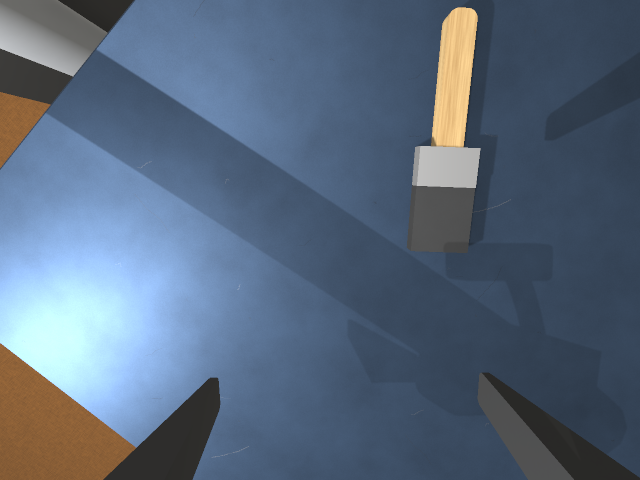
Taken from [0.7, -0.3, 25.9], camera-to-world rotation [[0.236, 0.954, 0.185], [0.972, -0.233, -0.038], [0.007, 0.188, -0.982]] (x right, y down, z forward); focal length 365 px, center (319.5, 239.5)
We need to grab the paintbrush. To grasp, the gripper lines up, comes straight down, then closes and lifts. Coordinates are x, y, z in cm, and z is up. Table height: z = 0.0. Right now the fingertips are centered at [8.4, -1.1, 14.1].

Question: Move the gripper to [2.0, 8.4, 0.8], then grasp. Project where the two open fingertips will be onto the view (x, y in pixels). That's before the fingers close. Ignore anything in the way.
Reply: [379, 160] and [517, 157]

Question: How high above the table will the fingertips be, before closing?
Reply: 0.8 cm

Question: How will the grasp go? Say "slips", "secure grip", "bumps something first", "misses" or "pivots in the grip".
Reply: secure grip

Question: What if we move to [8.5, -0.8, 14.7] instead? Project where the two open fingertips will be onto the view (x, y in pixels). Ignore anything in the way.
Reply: [223, 403] and [496, 398]

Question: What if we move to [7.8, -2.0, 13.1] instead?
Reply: [197, 368] and [440, 363]
